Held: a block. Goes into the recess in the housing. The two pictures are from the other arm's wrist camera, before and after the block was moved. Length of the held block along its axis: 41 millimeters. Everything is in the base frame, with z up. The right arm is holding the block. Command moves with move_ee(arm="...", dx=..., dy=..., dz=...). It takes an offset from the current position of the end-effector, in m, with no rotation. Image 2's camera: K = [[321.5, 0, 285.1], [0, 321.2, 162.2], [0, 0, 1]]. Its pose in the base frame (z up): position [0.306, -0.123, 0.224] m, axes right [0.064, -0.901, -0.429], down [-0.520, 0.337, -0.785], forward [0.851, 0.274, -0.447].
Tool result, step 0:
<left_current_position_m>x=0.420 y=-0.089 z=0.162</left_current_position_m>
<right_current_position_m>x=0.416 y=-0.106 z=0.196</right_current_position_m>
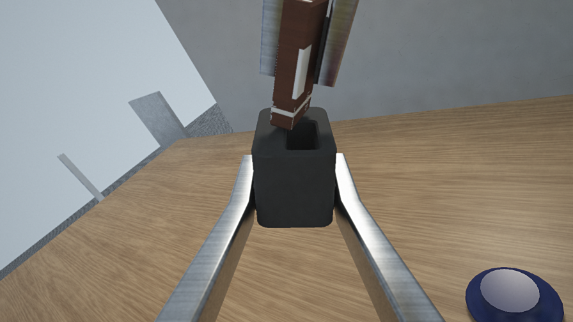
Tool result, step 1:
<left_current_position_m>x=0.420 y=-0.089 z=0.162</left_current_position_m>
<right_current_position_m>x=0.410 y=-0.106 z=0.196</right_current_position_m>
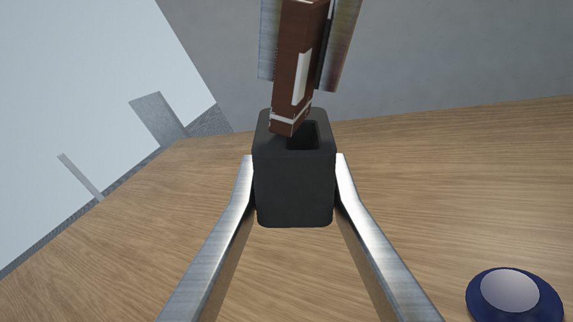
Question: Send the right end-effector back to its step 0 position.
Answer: move_ee(arm="right", dx=0.006, dy=0.000, dz=0.000)

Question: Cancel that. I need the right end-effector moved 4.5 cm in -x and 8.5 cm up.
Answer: move_ee(arm="right", dx=-0.045, dy=0.000, dz=0.085)

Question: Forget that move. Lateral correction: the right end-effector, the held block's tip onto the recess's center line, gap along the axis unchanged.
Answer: move_ee(arm="right", dx=-0.004, dy=-0.004, dz=-0.002)
